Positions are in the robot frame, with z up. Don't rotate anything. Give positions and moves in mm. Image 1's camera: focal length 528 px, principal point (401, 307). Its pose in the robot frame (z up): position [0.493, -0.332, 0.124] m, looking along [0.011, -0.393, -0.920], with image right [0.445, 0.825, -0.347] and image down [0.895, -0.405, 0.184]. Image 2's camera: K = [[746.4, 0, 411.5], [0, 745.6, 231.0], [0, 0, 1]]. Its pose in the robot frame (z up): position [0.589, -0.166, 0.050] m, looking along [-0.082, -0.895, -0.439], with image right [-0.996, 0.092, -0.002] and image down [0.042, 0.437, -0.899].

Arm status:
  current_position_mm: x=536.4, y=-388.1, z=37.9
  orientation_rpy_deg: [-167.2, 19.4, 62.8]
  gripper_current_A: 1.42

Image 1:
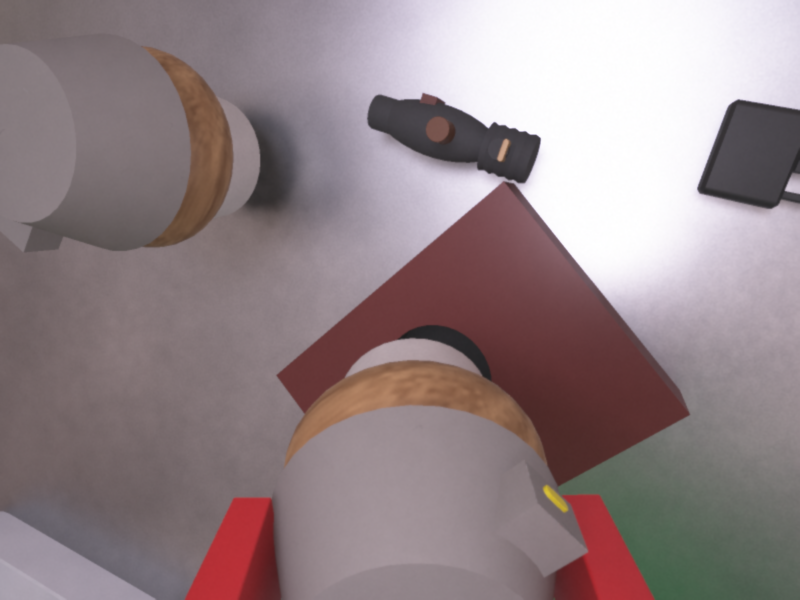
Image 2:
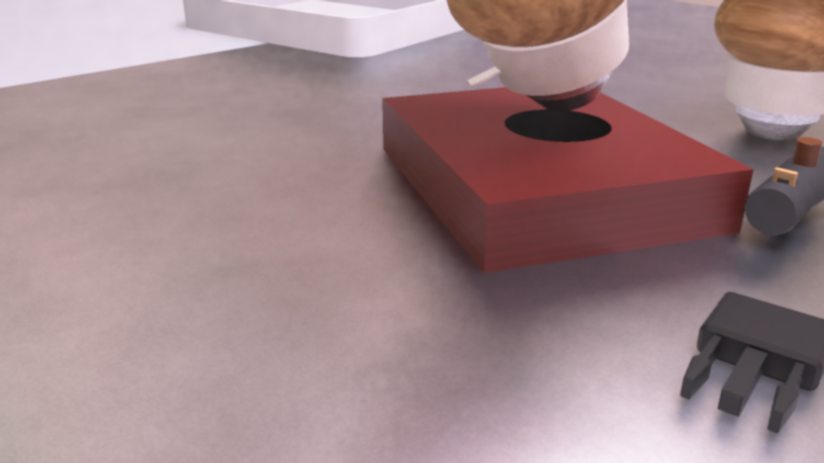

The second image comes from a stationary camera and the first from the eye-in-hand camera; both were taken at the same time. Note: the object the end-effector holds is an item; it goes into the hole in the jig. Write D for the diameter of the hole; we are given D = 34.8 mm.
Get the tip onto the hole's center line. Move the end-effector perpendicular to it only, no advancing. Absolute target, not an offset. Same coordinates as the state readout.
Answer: x=540.6, y=-385.7, z=37.9
